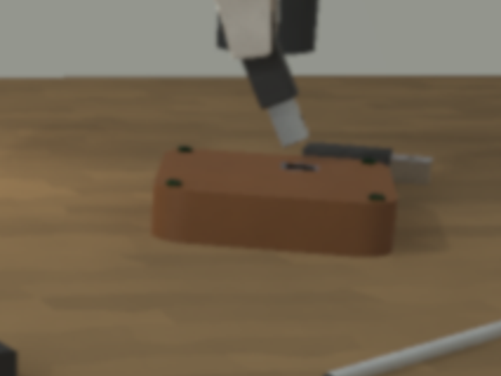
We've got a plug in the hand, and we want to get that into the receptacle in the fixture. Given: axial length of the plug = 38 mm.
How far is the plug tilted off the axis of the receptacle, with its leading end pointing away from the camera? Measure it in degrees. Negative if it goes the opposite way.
-6
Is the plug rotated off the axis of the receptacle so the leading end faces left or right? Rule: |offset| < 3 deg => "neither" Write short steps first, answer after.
Leading end at (296, 141)
20 mm back along its center line: (270, 75)
If it were straight, that would be at (302, 71)
The difference has a component of 32.2 px left
At about 3.68 px/mm, that's 32.2 / 3.68 = 8.8 mm
Its back end leans asin(8.8 / 20) = 26° that way, so its leading end points right
Final answer: Right
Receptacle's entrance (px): (300, 167)
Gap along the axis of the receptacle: 6.1 mm
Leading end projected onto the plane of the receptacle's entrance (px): (294, 163)
